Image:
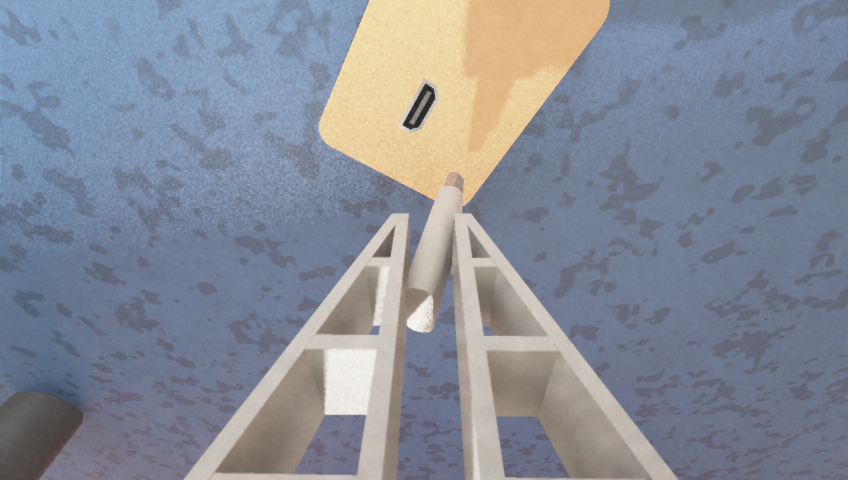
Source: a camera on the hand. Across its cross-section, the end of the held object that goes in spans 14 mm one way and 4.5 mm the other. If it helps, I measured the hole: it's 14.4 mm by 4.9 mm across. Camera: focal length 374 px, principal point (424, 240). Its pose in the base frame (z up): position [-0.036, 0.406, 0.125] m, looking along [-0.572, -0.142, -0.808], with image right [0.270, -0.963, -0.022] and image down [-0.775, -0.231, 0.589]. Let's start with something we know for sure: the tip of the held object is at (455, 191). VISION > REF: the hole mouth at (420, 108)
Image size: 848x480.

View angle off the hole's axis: 17°
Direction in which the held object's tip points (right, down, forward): [0.24, -0.66, 0.71]
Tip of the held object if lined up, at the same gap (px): (418, 125)
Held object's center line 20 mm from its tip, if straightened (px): (459, 229)

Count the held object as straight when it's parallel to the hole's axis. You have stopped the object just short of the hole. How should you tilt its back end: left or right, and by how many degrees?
Right, 13°

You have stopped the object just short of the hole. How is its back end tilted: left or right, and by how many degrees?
Left, 13°

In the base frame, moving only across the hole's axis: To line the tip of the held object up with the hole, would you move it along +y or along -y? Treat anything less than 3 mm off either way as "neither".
+y

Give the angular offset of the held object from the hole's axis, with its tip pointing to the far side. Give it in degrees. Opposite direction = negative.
-6

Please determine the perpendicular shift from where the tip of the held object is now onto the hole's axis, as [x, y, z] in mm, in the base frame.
[16.3, 16.1, 0.0]

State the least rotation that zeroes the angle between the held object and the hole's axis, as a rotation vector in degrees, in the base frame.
[10, 10, 0]

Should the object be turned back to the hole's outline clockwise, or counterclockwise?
clockwise

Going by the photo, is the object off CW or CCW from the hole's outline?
It's off 30° CCW.

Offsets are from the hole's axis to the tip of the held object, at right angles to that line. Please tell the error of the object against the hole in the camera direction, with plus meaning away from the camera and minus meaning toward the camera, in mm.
+20.5 mm

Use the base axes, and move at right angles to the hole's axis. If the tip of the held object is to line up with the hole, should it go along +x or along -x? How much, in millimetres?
16.3 mm +x

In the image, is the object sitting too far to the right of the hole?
Yes

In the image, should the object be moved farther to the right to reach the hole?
No
